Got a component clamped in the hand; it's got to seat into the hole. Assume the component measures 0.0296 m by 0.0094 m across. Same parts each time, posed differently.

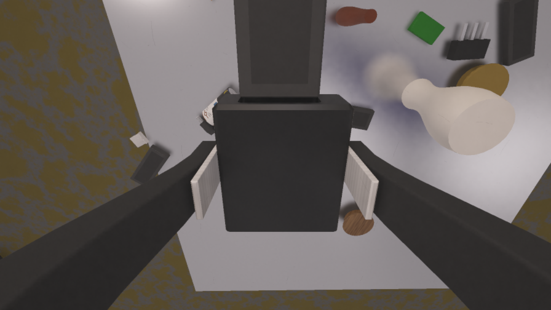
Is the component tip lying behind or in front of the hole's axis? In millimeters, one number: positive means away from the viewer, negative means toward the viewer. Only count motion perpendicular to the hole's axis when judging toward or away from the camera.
0.0
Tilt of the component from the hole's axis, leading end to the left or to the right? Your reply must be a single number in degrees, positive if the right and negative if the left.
0.0
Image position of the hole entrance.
(279, 99)
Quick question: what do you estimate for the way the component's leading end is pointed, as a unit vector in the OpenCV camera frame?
[0.00, 0.90, 0.43]
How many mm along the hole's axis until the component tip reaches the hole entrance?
1.5 mm

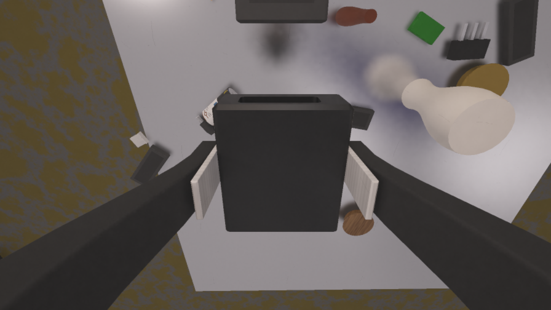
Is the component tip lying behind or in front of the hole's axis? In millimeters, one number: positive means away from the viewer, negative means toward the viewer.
-0.5
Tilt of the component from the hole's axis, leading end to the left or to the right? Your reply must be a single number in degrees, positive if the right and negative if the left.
0.0
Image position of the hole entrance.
(279, 99)
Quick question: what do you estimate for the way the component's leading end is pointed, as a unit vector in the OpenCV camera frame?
[0.00, 0.90, 0.43]
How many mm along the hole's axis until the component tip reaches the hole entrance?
26.0 mm
